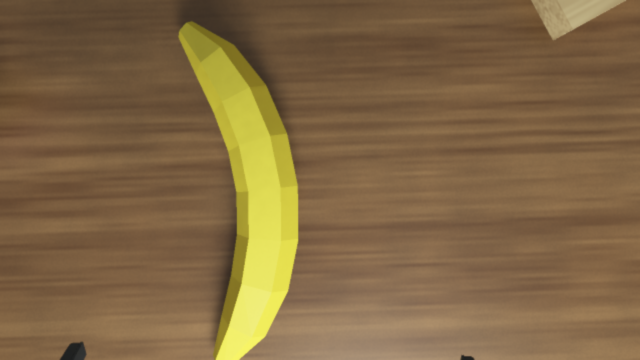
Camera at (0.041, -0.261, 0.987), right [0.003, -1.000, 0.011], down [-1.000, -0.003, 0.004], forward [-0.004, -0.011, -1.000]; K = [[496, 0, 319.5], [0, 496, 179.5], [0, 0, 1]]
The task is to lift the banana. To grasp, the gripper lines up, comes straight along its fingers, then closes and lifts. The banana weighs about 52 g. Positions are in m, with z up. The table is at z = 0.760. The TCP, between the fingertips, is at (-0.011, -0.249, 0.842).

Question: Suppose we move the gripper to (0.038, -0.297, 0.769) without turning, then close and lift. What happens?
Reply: A finger hits the banana on the way in.

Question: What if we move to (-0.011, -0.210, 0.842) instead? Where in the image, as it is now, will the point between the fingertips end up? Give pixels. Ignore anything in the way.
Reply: (137, 354)

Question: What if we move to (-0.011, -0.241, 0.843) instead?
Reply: (243, 355)
